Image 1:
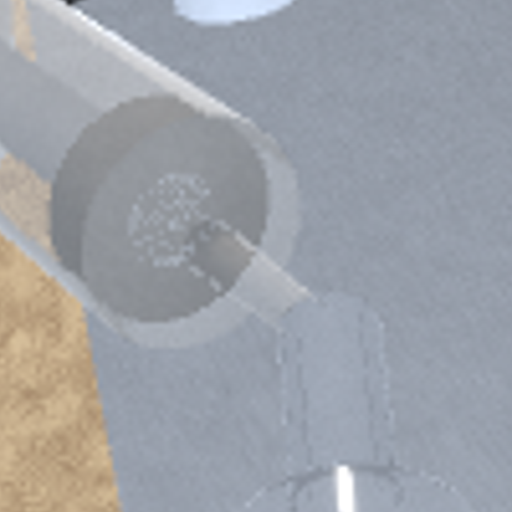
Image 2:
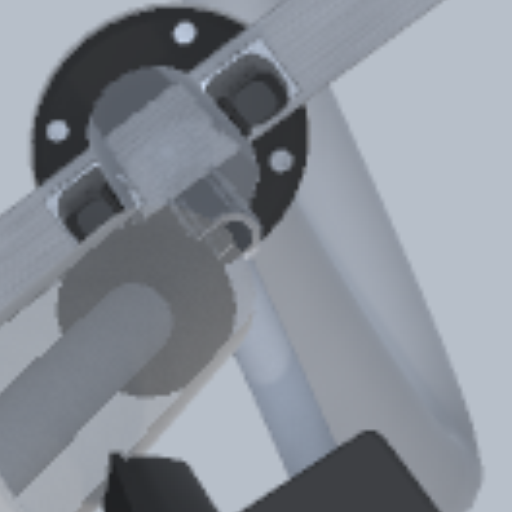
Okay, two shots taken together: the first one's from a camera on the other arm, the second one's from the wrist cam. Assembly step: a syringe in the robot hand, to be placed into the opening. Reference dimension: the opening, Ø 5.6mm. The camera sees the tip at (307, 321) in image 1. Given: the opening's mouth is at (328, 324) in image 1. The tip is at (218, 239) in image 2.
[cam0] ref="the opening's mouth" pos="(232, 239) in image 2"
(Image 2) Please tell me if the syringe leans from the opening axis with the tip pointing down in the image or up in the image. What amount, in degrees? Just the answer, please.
Up, 0.5°
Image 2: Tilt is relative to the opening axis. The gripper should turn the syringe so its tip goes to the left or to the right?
So the tip goes to the left.
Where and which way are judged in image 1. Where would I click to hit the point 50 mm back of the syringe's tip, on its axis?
(64, 138)
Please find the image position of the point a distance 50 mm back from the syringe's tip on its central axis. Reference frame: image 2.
(78, 375)
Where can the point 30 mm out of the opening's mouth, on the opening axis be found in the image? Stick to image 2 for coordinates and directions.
(296, 328)
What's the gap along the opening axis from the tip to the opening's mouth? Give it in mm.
3.0 mm
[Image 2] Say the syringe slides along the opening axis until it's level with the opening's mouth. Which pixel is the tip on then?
(212, 231)
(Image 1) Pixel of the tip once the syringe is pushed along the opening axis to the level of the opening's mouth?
(309, 346)
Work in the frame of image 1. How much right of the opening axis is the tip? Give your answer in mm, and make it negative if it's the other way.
-1.8
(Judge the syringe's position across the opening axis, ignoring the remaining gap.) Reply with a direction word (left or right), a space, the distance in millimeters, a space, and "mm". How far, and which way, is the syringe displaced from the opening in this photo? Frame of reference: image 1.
left 1.8 mm
